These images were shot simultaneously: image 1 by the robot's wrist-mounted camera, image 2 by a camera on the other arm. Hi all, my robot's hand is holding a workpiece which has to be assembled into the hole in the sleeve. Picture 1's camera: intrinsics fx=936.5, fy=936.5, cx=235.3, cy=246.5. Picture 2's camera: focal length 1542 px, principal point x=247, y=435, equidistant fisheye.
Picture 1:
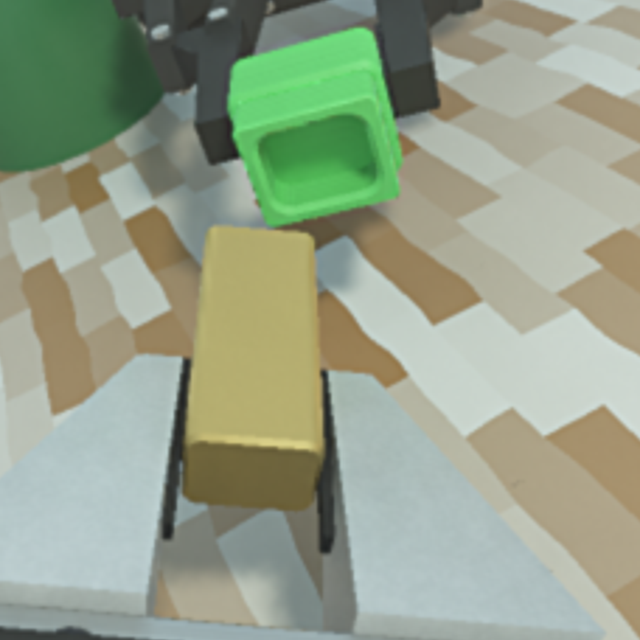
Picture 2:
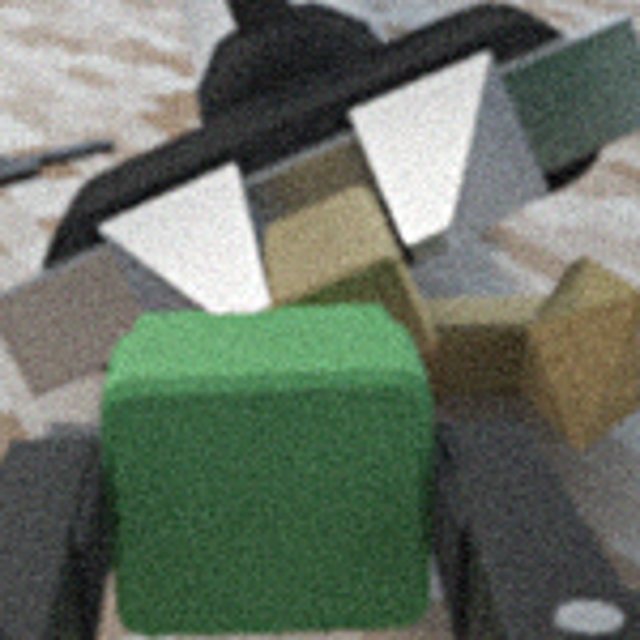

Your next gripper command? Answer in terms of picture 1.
Turn the workpiece 23 deg counterclockwise, as seen from its rear end. Move the workpiece 1.08 cm right and 0.23 cm to the near side. Then push it straight in.
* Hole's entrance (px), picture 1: x=318, y=165
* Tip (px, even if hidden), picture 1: x=257, y=260
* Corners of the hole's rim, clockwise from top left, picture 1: x=252, y=141, x=361, y=113, x=382, y=188, x=278, y=213
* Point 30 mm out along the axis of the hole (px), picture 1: x=323, y=265
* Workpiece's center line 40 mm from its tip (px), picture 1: x=251, y=449
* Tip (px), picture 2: x=352, y=329
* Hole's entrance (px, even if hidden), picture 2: x=265, y=411
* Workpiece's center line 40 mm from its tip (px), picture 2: x=334, y=254
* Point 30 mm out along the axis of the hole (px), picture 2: x=262, y=328
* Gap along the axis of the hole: 2.58 cm
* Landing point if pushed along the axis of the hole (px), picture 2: x=368, y=401
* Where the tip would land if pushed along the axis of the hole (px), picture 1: x=260, y=176
